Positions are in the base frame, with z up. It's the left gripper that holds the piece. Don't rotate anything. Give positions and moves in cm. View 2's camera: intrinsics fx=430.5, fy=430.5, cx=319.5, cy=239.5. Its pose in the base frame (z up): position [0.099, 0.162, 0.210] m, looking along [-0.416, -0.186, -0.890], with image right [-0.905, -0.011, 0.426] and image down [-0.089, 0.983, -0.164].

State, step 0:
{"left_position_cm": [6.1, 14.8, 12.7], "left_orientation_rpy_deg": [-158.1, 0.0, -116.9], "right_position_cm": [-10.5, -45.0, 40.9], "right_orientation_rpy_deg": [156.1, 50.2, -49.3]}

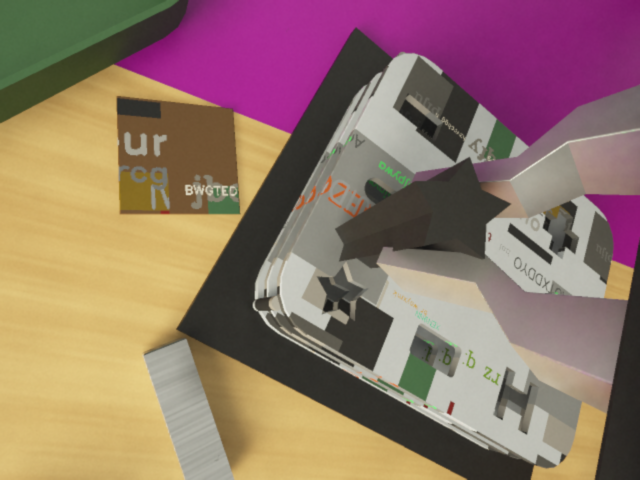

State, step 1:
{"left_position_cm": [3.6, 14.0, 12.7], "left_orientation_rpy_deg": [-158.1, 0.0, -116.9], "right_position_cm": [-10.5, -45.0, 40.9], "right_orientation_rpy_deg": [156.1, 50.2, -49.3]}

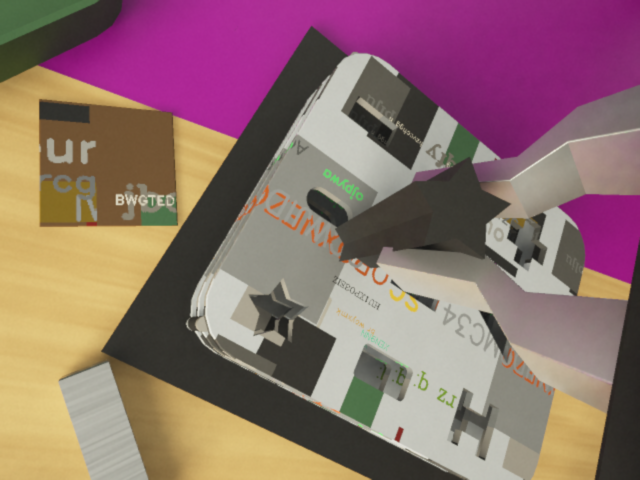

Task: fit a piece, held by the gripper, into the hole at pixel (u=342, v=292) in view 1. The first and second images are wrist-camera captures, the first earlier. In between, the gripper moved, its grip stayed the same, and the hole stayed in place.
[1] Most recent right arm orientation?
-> [156.1, 50.2, -49.3]

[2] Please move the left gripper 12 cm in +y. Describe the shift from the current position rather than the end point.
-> [0.0, 12.0, 0.0]
